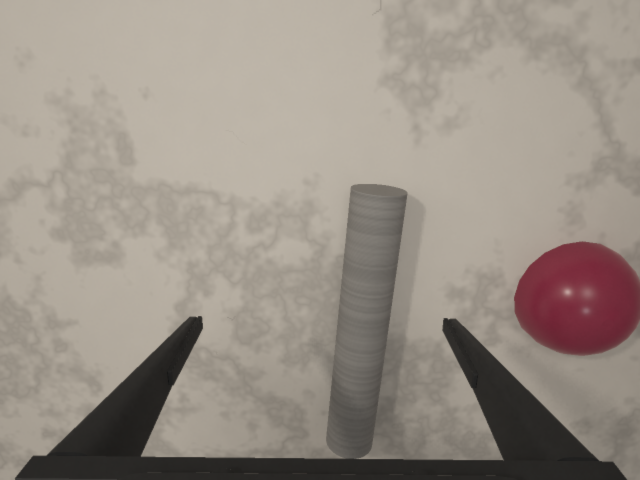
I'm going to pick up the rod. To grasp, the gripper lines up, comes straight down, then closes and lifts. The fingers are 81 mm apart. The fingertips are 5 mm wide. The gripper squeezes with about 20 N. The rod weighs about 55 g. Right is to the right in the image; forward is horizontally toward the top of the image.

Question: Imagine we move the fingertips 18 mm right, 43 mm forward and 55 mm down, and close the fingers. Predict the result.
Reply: The fingers miss it, and close on air.
